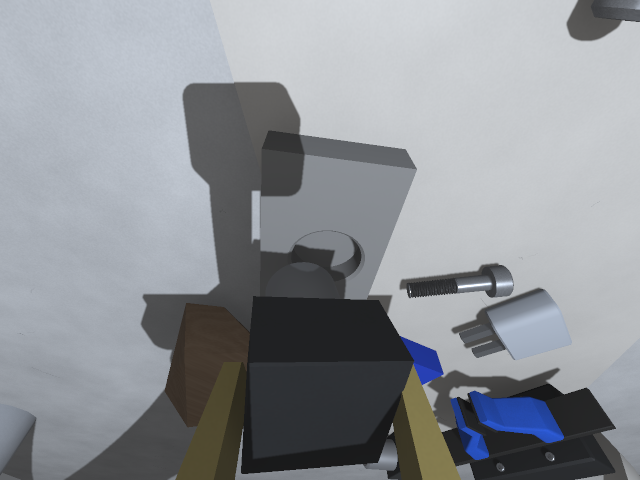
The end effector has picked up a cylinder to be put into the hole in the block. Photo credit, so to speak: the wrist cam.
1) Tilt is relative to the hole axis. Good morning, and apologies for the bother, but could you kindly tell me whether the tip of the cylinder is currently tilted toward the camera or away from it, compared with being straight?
Away

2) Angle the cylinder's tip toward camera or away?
toward

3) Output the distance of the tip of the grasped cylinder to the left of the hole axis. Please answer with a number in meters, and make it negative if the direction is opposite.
0.0101

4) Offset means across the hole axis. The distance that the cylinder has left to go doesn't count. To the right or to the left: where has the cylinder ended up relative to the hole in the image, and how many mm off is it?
To the left, 10.1 mm

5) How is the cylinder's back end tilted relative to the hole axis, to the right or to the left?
right

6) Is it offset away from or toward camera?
Away

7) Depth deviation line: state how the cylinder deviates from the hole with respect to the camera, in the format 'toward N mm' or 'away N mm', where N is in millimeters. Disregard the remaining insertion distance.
away 2.1 mm

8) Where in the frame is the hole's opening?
(326, 260)

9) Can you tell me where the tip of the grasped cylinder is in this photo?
(300, 290)

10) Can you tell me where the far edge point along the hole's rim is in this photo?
(324, 284)

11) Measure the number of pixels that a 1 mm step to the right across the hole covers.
2.4

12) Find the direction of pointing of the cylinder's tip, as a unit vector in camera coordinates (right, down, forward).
[-0.15, -0.41, 0.90]

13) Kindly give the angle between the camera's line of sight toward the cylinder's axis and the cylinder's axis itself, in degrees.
33°

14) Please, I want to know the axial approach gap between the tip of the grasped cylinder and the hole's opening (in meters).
0.0144 m

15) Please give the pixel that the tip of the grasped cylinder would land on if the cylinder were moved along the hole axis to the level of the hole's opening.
(302, 264)
